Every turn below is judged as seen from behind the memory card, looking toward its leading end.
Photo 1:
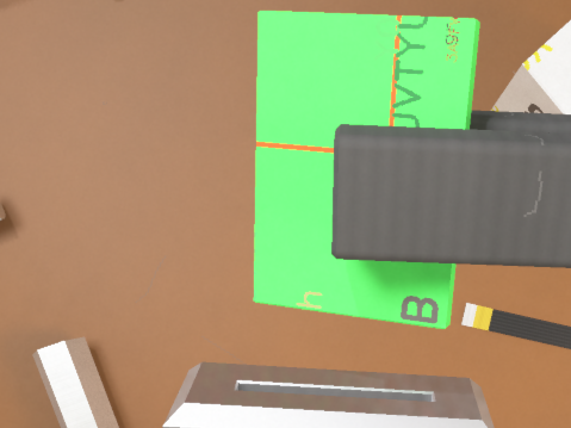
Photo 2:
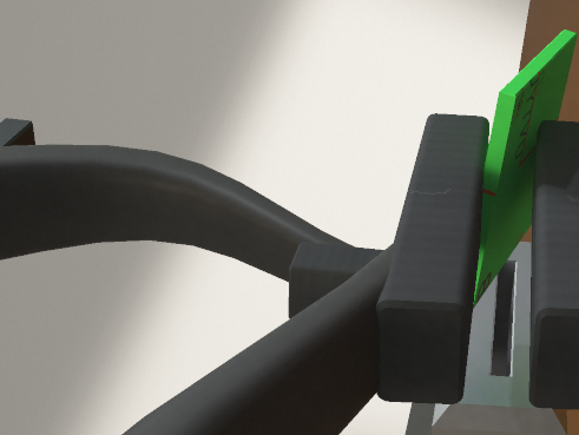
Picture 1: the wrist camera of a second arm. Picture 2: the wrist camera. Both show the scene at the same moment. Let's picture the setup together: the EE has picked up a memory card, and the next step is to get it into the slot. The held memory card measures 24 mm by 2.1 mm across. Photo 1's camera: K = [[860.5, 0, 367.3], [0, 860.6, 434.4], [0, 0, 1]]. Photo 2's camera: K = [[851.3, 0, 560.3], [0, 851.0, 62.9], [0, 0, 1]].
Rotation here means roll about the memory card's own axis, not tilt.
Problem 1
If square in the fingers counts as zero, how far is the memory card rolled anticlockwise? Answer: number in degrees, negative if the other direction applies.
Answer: -20
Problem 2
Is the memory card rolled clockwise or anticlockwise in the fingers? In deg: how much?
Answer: Clockwise, 20 deg
